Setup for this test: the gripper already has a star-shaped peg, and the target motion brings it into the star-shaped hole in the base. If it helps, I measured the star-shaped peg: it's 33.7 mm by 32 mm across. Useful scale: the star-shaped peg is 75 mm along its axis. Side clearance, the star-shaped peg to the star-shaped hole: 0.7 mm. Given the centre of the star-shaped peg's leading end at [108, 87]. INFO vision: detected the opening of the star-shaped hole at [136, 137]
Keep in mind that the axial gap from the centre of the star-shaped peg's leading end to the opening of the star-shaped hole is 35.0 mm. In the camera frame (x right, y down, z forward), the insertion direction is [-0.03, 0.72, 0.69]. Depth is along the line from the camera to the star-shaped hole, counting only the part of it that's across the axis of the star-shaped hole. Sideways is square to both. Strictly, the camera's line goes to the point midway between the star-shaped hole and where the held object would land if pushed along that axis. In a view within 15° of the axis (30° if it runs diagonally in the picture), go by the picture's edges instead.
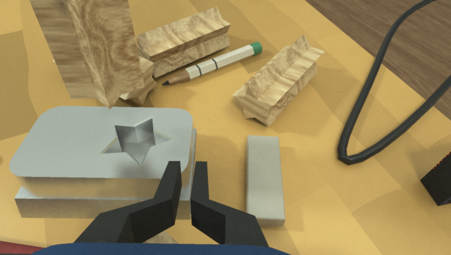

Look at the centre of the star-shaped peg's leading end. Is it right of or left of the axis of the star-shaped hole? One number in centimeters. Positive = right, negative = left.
-0.69

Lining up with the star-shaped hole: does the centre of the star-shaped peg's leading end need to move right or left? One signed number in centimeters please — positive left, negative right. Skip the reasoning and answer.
-0.69

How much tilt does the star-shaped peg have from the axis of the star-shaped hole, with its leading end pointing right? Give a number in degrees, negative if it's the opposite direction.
0

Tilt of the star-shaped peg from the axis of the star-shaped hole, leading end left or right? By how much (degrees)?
0°

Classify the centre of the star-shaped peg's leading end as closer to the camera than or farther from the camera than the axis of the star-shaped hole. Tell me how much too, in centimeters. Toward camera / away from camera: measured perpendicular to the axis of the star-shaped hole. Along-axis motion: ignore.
0.29 cm farther
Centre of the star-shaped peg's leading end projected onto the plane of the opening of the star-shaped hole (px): [123, 137]
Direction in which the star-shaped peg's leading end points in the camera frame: [-0.04, 0.71, 0.71]
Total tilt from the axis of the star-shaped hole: 2°
